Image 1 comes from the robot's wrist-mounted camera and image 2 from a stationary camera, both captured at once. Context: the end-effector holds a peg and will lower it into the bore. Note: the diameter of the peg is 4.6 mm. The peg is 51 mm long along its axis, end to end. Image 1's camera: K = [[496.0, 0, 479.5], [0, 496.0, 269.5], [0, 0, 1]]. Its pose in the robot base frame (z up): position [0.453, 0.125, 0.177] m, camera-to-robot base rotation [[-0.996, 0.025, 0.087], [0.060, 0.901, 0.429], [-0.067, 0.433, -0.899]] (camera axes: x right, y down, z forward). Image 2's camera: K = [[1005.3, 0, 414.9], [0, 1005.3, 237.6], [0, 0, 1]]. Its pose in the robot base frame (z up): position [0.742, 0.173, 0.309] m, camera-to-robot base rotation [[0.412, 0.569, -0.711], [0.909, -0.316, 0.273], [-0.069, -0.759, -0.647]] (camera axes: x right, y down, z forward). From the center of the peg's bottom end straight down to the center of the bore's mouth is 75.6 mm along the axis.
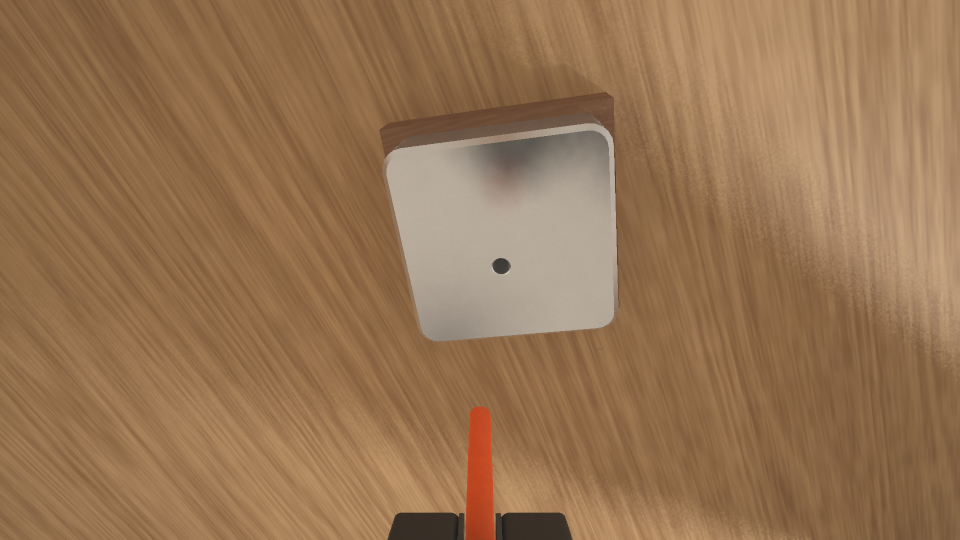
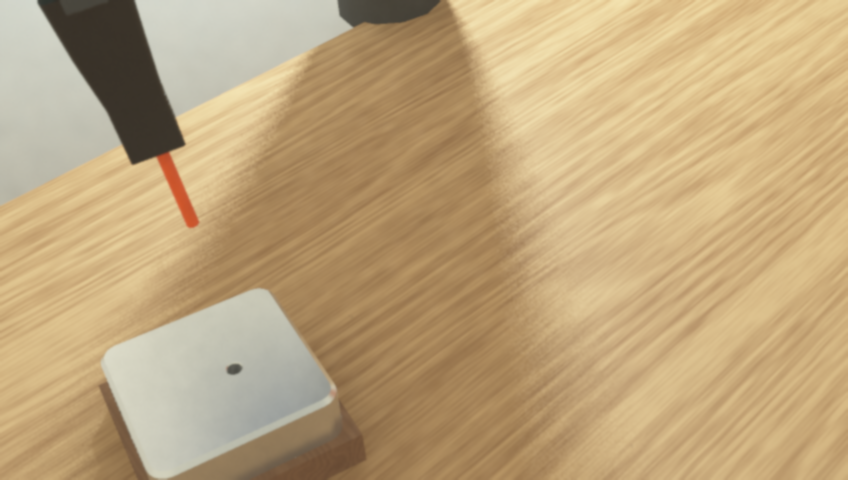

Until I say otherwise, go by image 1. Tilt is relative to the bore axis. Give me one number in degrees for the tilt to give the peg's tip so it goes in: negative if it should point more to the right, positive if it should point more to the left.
-3°
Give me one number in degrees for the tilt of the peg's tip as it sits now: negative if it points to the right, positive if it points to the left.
+3°
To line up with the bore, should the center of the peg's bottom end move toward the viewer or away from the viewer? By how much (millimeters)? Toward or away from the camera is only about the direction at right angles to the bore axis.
Away, 0.3 mm
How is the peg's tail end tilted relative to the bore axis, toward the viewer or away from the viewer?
Toward
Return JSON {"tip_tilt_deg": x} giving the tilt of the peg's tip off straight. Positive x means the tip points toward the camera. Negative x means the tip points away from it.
{"tip_tilt_deg": -7}
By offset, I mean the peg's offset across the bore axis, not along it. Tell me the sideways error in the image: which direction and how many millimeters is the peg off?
Left, 2.5 mm
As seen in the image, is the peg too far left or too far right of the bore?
Too far left
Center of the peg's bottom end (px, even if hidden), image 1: (479, 413)
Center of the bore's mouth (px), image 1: (501, 266)
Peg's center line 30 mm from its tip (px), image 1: (479, 527)
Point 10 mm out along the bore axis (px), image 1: (500, 279)
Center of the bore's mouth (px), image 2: (234, 368)
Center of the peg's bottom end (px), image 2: (193, 224)
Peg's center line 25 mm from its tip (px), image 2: (167, 166)
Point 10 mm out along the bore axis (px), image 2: (229, 350)
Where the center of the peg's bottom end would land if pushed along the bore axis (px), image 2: (234, 373)
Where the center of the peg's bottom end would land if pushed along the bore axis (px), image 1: (494, 265)
